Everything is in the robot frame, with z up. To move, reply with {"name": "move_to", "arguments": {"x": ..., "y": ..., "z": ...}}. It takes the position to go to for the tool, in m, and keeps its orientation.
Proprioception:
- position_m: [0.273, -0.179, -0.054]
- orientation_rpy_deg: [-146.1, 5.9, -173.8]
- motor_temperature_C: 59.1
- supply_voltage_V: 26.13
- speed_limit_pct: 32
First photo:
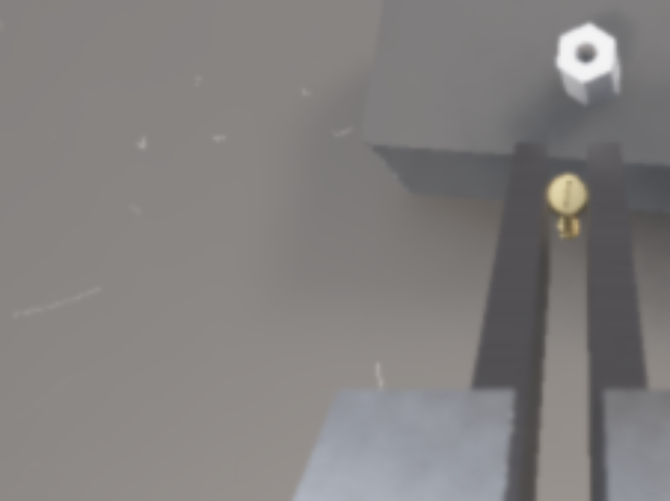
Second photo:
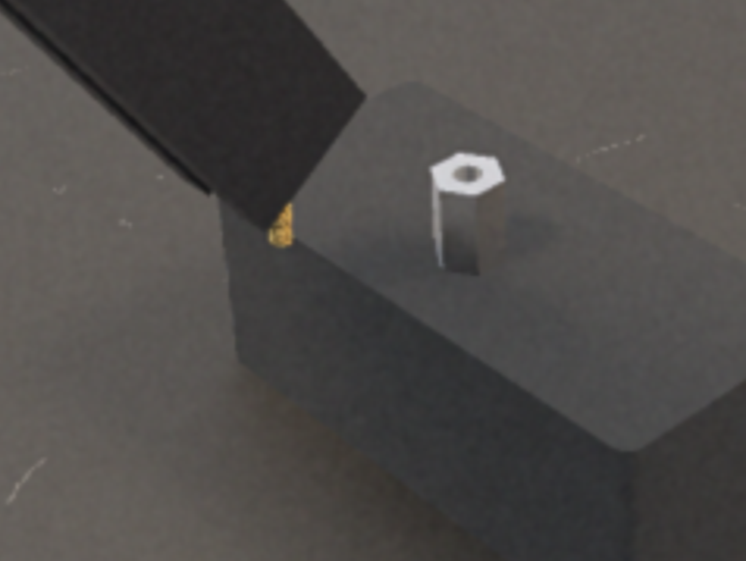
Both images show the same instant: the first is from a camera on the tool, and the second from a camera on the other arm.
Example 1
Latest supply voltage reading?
26.13 V

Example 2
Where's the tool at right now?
[0.273, -0.179, -0.054]
